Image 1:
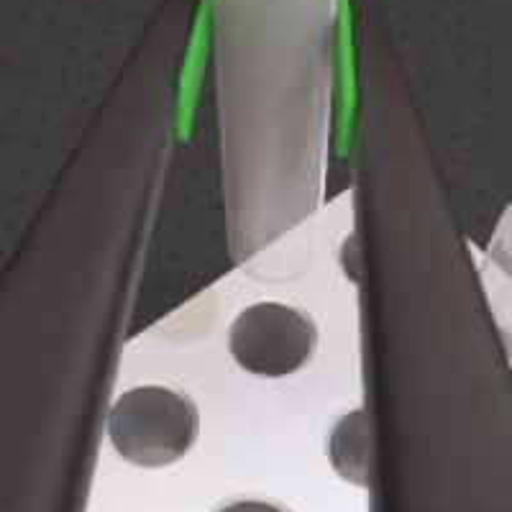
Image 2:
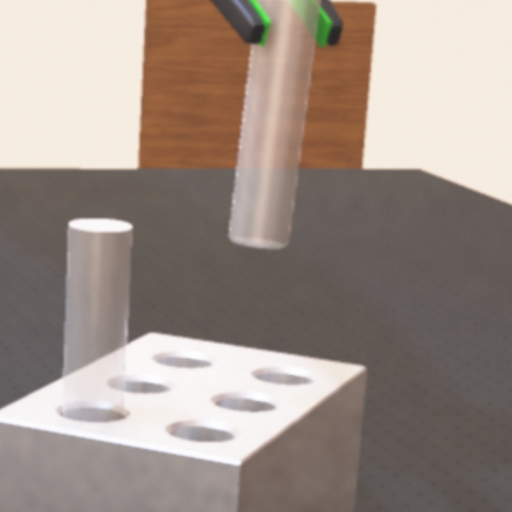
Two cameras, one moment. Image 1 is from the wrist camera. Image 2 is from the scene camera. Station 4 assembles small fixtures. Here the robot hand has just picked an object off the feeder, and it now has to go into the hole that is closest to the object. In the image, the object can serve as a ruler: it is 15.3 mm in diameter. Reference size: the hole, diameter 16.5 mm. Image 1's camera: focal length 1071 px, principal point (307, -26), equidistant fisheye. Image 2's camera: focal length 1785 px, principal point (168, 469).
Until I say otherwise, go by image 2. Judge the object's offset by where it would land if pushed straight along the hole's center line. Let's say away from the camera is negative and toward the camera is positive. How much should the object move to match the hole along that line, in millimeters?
+3.1 mm

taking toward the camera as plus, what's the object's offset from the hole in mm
-3.1 mm

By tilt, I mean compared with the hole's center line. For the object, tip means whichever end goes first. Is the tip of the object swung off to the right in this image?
No.

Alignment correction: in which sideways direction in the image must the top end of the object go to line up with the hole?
Left

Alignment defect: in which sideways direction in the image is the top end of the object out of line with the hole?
Right

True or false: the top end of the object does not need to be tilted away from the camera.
True

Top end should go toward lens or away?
toward

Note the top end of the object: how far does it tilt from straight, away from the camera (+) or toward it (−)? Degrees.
2°
